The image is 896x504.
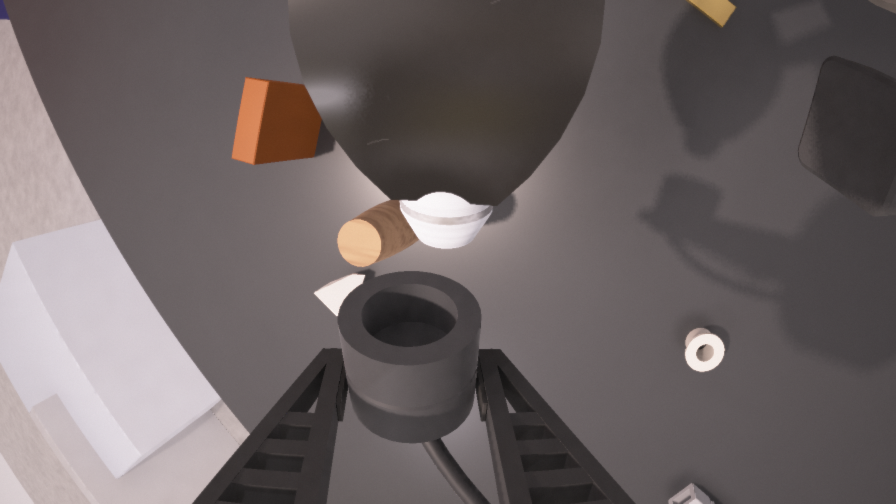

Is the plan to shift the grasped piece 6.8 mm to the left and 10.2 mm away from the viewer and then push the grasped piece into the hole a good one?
Not yet. That move goes the wrong way. Shift the grasped piece 6.8 mm to the left and 10.2 mm toward the viewer. Then push it straight in.
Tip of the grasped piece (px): (445, 232)
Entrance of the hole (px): (409, 313)
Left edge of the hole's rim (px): (361, 312)
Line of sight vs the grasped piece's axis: 58.7°
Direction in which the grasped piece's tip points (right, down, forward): [-0.02, 0.83, 0.55]

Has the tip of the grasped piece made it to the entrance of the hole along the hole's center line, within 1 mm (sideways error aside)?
No
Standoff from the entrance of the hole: 11.2 mm
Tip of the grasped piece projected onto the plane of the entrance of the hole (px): (444, 279)
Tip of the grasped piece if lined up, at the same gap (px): (407, 263)
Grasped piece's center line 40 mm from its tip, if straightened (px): (451, 15)
